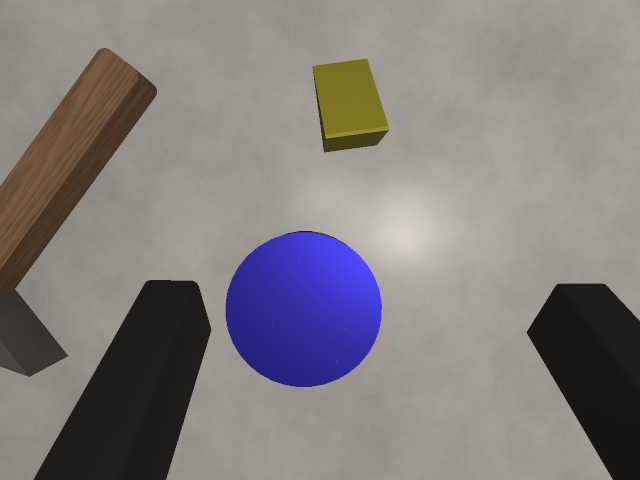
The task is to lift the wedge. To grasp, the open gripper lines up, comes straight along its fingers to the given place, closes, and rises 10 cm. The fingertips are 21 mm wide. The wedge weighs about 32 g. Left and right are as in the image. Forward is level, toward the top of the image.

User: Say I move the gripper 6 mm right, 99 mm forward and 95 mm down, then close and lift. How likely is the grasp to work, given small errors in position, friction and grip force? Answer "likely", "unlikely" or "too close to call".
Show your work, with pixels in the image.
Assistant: Open fingertips: [272, 76] and [437, 79]
Their height above the table: 32 mm
Way in: clear.
Between the pads: nothing. They close 2 mm to the side of it.
Answer: unlikely

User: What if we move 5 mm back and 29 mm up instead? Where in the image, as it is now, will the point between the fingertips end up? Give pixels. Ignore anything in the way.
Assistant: [400, 377]

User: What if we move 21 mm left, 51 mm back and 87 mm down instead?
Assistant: [304, 361]
